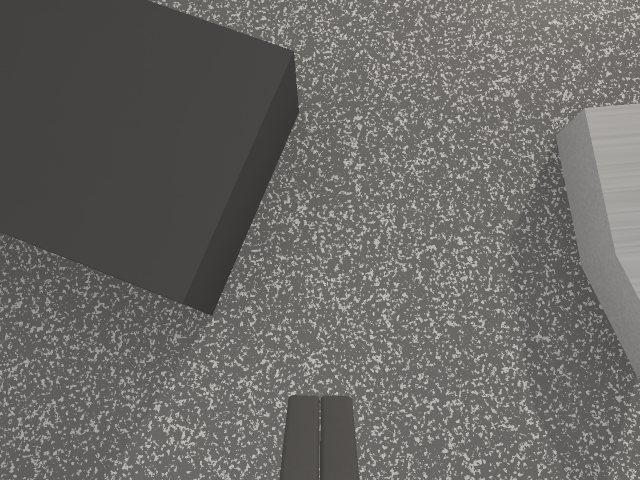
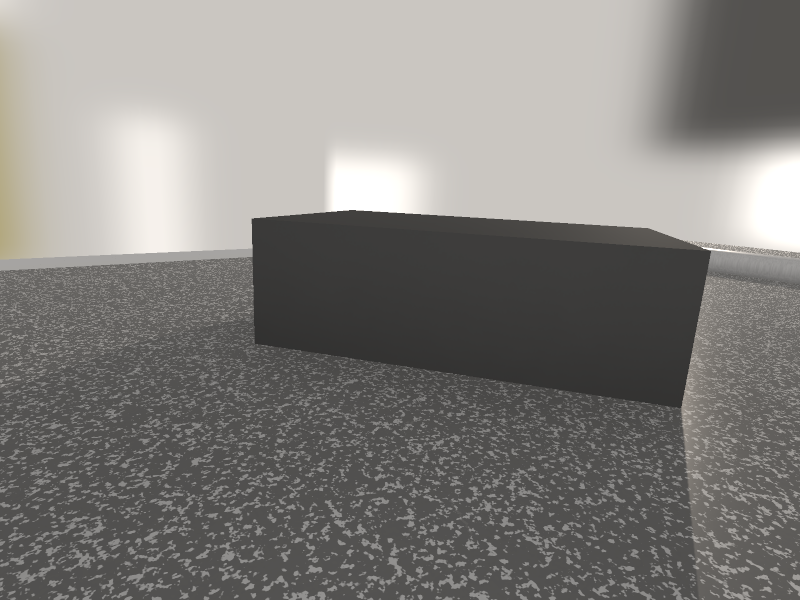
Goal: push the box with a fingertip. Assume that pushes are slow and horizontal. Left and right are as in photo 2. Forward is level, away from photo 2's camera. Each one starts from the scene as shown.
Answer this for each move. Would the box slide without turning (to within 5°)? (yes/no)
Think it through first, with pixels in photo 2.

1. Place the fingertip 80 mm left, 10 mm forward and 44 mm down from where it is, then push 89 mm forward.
Center of mass: (469, 280)
Path: (576, 312) to (496, 255)
Looking along the push, its line passes 11 mm right of the center of mass.
Pushing on the right turns it counterclockwise.
Answer: no

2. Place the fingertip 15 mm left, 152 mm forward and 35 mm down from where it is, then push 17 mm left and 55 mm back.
Center of mass: (469, 280)
Path: (608, 230) to (625, 240)
Looking along the push, its line passes 55 mm left of the center of mass.
Pushing on the left turns it clockwise.
Answer: no

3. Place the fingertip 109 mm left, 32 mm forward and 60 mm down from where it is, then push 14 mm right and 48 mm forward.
Center of mass: (469, 280)
Path: (433, 345) to (463, 304)
The line of the push goes through the center of mass.
That leaves almost no lever to turn it.
Answer: yes

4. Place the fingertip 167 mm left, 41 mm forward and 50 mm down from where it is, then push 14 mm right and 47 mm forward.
Center of mass: (469, 280)
Path: (224, 293) to (306, 268)
Looking along the push, its line passes 58 mm left of the center of mass.
Pushing on the left turns it clockwise.
Answer: no

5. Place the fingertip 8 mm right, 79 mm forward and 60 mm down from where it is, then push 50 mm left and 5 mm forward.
Center of mass: (469, 280)
Path: (745, 317) to (605, 308)
Looking along the push, its line passes 1 mm left of the center of mass.
That leaves almost no lever to turn it.
Answer: yes

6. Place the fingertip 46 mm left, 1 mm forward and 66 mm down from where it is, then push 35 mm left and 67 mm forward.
Center of mass: (469, 280)
Path: (739, 432) to (506, 331)
The line of the push goes through the center of mass.
The fingertip meets that side 44° from head-on, so it slides along it, and the force ends up right of the center of mass.
That turns it counterclockwise.
Answer: no
